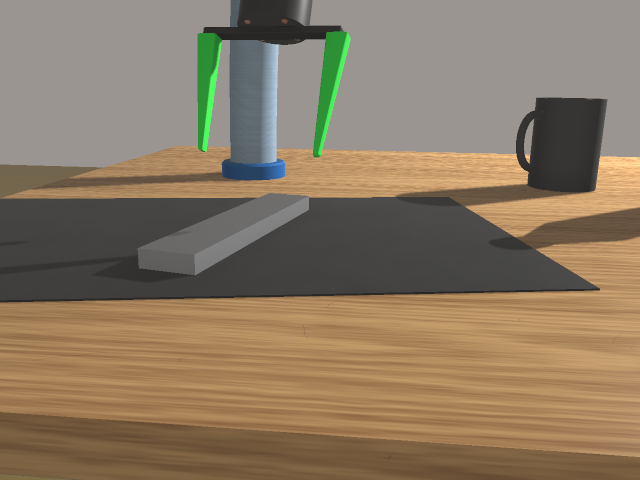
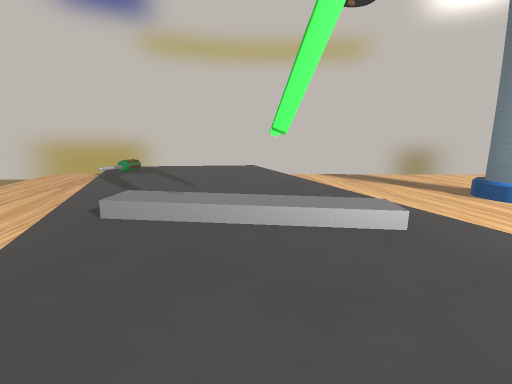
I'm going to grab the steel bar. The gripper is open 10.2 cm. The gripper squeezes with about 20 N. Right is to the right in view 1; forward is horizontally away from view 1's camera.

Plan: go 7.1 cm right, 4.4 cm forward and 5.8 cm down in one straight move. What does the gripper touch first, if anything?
The steel bar
